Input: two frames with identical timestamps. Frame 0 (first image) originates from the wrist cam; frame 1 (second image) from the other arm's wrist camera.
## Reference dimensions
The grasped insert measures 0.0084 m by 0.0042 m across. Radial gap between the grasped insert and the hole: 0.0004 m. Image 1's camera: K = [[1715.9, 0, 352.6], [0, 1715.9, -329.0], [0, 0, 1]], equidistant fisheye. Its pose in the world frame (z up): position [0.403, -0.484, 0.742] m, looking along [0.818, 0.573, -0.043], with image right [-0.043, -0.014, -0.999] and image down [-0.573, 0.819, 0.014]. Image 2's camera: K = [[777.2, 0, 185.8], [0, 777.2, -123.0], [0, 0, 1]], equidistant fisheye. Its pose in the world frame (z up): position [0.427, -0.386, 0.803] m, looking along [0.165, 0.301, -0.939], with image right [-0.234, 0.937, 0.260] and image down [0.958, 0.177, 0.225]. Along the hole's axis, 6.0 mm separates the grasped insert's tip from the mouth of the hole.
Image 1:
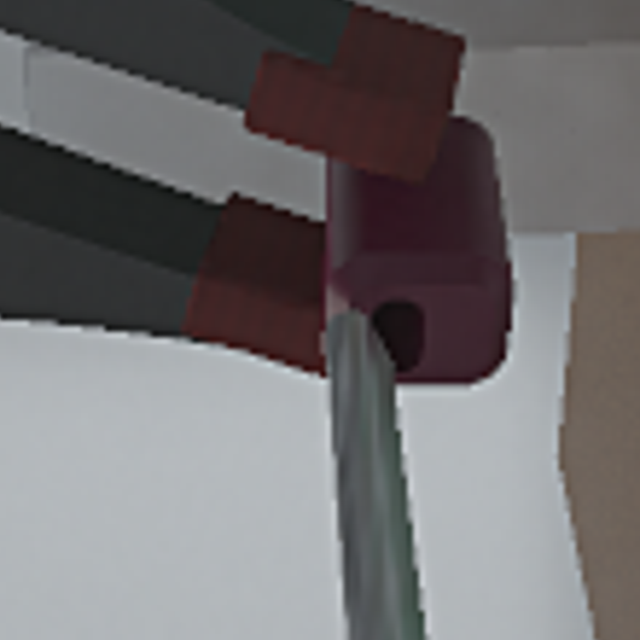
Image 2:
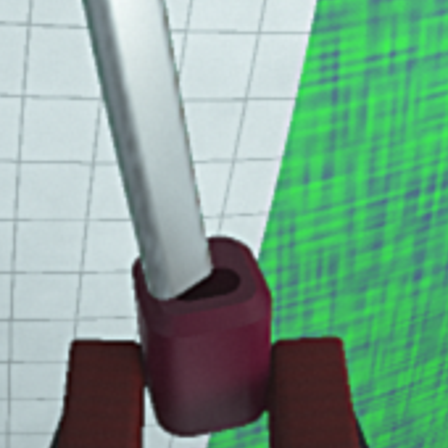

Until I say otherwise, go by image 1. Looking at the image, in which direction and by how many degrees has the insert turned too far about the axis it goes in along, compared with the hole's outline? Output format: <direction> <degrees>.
counterclockwise 25.8
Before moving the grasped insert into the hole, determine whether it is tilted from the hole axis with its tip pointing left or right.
Left
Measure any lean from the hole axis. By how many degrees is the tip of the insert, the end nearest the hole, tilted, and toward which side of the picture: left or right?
2.6° to the left
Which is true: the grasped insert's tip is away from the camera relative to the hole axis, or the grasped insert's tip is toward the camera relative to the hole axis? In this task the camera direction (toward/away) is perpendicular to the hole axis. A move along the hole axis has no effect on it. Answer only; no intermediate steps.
Toward
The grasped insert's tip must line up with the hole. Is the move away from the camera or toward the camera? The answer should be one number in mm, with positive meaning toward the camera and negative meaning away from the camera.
-4.0
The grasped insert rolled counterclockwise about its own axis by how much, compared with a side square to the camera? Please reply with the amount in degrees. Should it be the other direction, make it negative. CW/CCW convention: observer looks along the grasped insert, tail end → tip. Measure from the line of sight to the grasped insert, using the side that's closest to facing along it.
19.1
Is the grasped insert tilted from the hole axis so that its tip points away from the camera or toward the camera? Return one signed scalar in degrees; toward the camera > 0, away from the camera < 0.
-5.4
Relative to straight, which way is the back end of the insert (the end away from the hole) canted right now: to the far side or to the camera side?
Camera side
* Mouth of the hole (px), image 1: [396, 336]
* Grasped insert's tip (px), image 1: [358, 347]
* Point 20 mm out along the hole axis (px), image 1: [404, 488]
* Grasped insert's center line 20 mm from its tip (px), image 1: [372, 490]
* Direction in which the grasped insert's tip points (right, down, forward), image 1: [-0.05, -0.22, 0.97]
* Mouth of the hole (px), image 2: [204, 284]
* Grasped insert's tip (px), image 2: [180, 277]
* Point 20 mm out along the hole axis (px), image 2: [200, 162]
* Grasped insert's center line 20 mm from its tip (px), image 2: [152, 143]
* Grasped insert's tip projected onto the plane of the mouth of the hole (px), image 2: [182, 310]
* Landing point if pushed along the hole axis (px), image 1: [357, 305]
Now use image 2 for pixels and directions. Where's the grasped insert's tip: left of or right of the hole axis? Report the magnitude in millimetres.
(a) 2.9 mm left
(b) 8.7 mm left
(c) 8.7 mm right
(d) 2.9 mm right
a
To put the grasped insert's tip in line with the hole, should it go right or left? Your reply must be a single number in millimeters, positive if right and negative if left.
2.9
